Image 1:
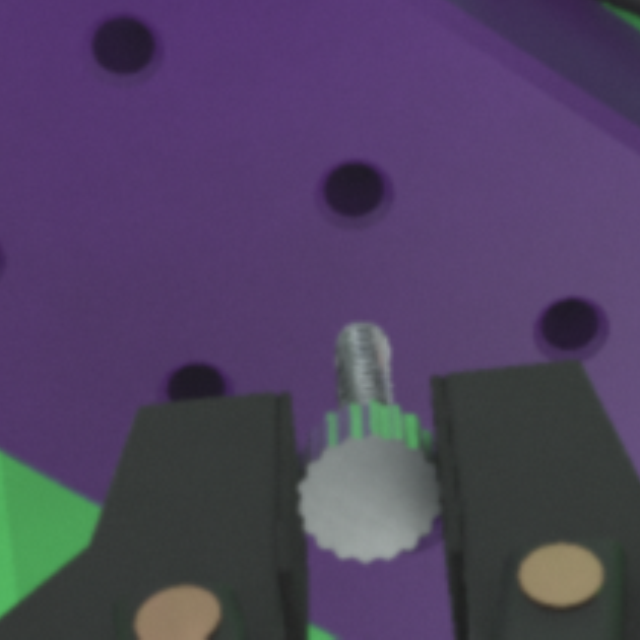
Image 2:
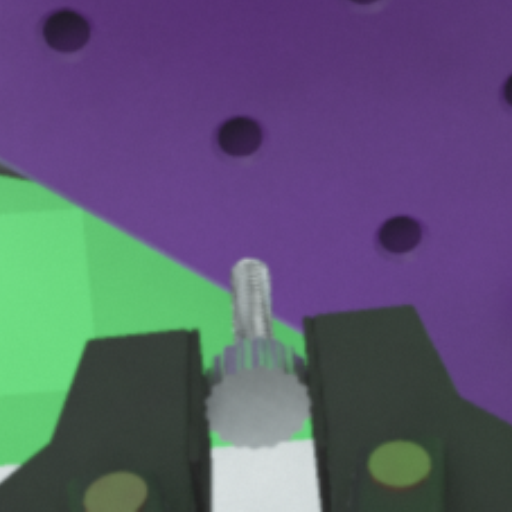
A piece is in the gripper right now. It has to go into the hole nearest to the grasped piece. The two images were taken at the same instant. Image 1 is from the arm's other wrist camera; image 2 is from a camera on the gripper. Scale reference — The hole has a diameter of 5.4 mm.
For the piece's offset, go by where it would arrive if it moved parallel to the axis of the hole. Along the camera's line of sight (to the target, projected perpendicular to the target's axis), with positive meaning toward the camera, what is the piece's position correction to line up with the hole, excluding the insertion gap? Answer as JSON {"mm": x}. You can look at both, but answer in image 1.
{"mm": -0.9}
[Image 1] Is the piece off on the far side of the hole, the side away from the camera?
No
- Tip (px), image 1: (361, 344)
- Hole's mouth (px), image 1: (354, 194)
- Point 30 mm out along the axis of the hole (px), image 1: (366, 401)
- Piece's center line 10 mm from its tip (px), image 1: (365, 421)
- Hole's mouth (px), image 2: (240, 141)
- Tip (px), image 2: (249, 273)
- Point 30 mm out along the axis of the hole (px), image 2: (250, 303)
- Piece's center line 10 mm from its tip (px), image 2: (253, 341)
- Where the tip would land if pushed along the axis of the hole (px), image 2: (242, 147)
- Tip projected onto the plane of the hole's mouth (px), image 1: (352, 185)
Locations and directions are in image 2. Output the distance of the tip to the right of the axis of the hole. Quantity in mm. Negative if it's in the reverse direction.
0.1
